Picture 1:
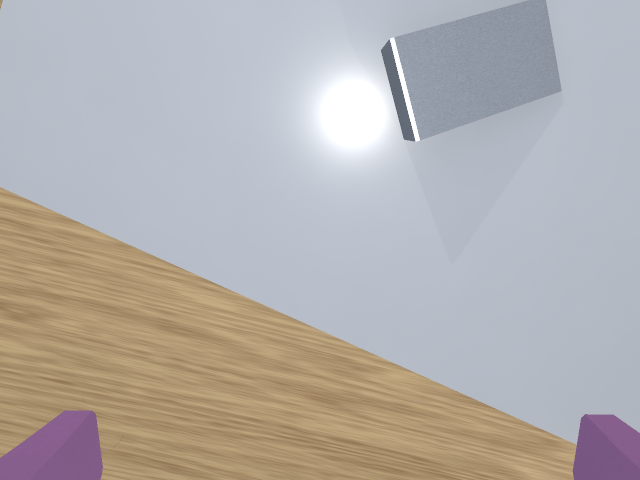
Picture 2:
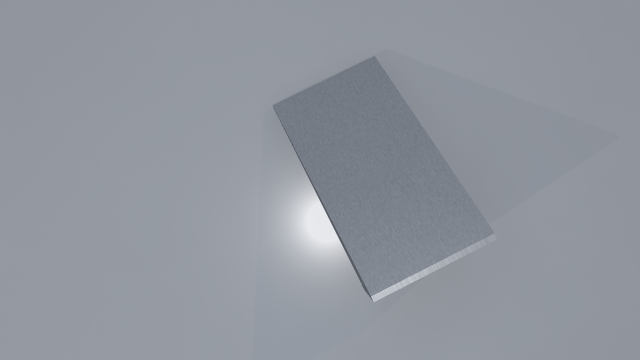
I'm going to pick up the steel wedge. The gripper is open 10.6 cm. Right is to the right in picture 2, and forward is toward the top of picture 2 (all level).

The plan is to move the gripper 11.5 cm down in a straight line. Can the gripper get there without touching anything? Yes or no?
Yes
